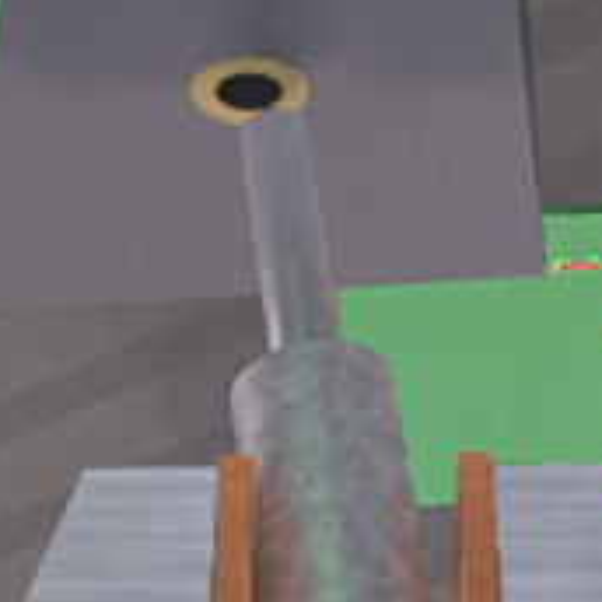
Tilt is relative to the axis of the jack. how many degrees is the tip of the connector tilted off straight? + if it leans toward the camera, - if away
-6°

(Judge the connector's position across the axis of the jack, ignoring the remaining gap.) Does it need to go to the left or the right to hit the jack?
left

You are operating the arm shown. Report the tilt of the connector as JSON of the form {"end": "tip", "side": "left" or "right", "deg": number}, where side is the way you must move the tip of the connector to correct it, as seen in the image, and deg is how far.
{"end": "tip", "side": "right", "deg": 8}
